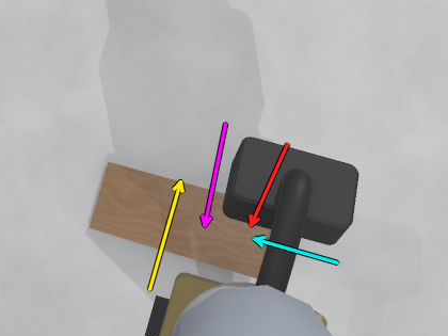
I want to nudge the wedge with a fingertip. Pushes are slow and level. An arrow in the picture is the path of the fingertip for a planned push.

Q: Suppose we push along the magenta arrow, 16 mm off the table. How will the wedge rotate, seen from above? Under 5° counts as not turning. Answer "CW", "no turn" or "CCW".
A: no turn
